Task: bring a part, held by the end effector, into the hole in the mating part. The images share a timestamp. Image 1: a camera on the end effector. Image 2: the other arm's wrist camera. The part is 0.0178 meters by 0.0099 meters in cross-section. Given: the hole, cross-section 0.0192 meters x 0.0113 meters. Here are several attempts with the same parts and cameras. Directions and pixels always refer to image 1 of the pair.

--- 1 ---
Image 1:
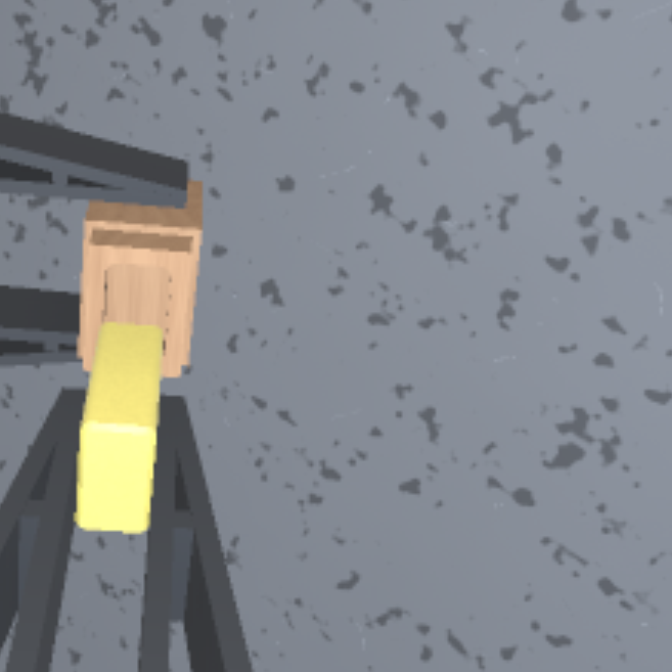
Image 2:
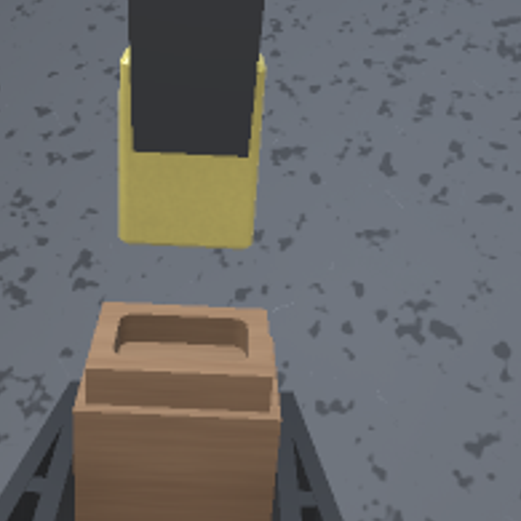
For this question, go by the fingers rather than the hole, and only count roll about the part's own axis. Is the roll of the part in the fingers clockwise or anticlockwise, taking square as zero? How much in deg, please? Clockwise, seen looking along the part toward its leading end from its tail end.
0°
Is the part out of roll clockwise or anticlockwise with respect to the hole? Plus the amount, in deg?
0°
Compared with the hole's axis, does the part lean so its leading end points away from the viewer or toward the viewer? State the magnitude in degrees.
0°
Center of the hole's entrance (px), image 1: (135, 313)
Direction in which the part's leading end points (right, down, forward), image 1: [0.01, -0.38, 0.93]
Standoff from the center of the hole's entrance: 0.0167 m

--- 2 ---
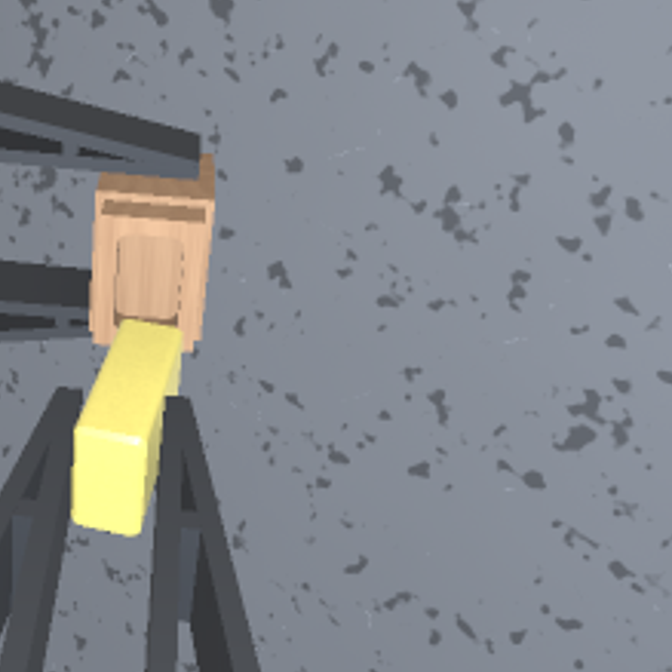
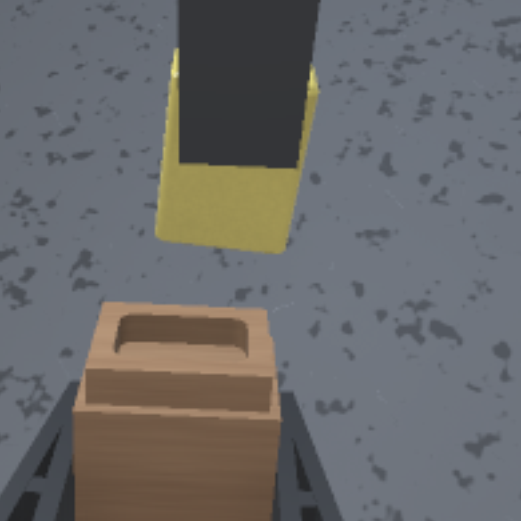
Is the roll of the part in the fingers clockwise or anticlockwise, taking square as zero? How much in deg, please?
0°
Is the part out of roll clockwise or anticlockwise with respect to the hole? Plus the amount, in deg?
0°
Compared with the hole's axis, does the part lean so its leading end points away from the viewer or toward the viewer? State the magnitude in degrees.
5° toward
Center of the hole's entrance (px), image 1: (148, 285)
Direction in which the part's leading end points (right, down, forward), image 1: [0.19, -0.43, 0.88]
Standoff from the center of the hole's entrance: 0.0167 m
